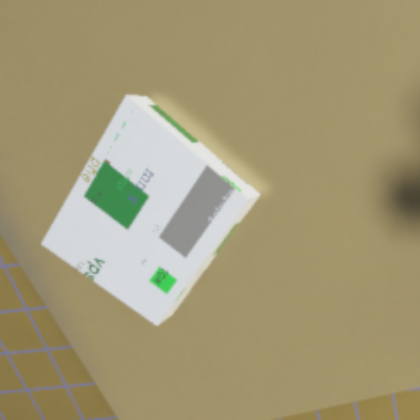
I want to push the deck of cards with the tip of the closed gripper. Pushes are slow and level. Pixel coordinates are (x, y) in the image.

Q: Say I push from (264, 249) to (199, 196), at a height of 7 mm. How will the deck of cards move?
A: It slides, and turns counterclockwise by about 30° (seen from above).

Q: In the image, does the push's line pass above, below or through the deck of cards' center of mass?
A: Above it

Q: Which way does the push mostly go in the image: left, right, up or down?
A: left
